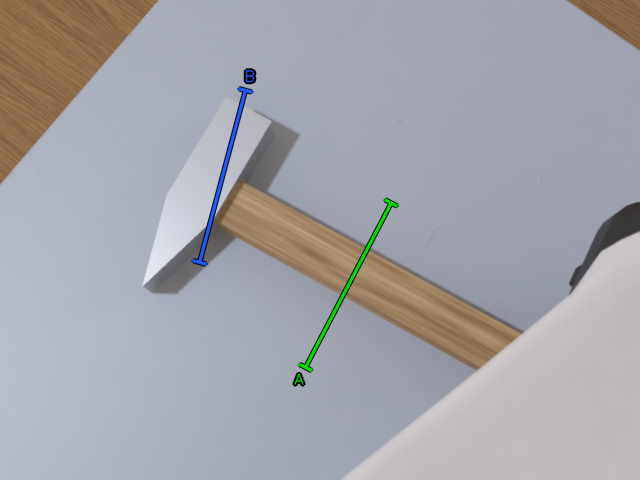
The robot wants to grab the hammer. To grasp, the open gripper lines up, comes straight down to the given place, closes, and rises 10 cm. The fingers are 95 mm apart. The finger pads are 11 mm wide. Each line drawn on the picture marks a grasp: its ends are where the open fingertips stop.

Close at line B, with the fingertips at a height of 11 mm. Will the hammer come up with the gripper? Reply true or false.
true
